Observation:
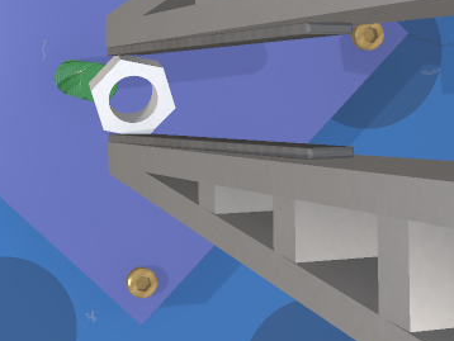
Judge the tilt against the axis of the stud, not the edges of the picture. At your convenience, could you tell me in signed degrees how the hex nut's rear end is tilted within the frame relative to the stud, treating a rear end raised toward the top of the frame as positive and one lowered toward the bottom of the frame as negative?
-9°
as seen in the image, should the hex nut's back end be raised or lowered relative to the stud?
it should be raised.
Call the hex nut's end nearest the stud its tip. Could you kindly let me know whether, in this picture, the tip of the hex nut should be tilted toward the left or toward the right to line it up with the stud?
The tip should be tilted toward the left.
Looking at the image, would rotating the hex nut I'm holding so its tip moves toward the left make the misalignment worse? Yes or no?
No
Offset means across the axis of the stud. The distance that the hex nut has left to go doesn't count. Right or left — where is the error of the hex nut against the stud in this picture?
Right
